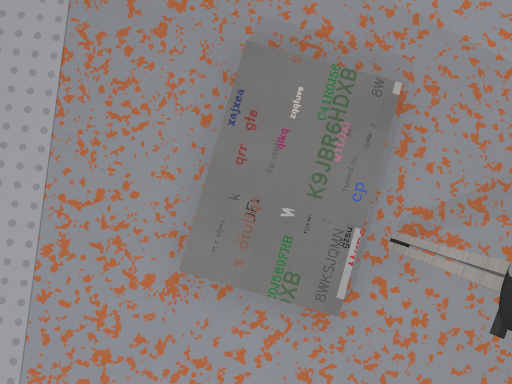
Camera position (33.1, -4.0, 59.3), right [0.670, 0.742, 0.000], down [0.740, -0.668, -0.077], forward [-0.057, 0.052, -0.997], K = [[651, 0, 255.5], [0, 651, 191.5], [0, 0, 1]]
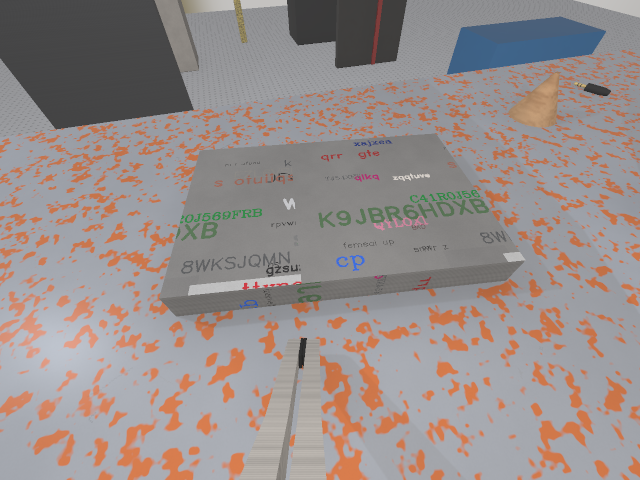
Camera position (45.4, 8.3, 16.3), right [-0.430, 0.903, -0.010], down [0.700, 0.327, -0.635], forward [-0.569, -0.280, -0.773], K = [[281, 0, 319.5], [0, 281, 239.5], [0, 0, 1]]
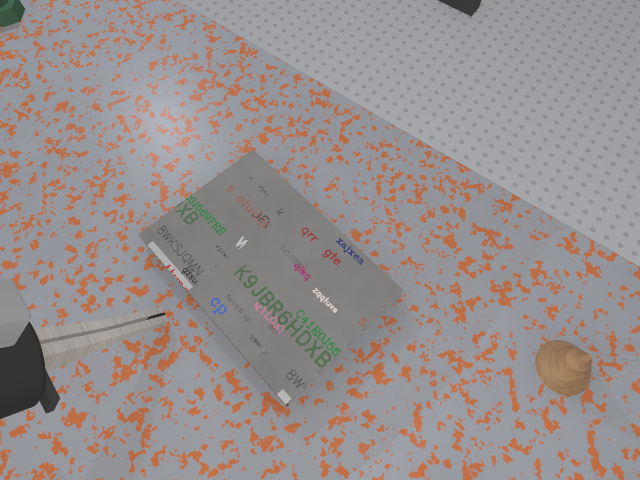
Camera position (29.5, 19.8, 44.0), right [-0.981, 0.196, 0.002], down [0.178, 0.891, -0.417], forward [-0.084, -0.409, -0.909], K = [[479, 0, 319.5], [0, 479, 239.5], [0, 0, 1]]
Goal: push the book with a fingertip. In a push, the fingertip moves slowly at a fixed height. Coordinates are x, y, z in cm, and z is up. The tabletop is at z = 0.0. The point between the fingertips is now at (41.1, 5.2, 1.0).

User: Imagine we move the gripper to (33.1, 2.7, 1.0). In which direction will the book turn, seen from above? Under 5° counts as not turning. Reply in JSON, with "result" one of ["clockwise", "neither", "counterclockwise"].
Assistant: {"result": "neither"}

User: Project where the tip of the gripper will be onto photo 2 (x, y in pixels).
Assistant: (325, 228)

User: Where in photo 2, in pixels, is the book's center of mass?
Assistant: (332, 206)
